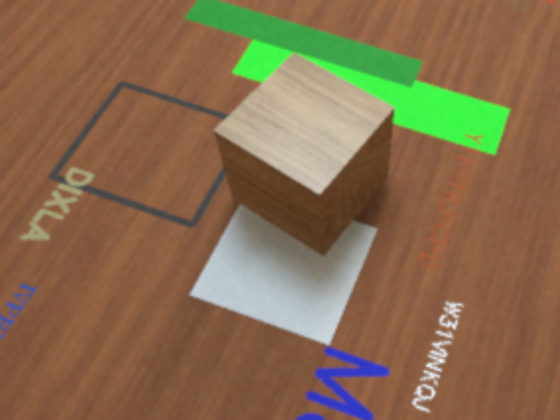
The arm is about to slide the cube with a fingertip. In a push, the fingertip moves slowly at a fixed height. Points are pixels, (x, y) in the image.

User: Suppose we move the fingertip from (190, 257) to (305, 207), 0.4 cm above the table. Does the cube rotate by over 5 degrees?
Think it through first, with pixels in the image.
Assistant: In the image, it goes mostly right.
The center of mass is at (309, 155). Projected to the push's height, it's at (311, 180).
The push's line passes below the center of mass.
Pushing right, below the center of mass, turns it counterclockwise.
Answer: Yes
